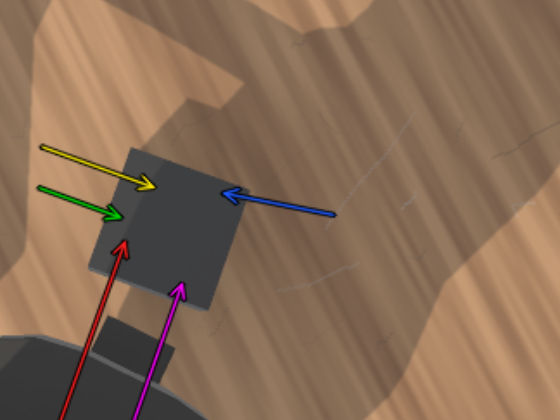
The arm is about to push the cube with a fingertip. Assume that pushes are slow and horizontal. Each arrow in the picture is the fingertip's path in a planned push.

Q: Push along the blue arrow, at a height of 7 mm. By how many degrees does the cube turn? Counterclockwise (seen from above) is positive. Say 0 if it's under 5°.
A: 18
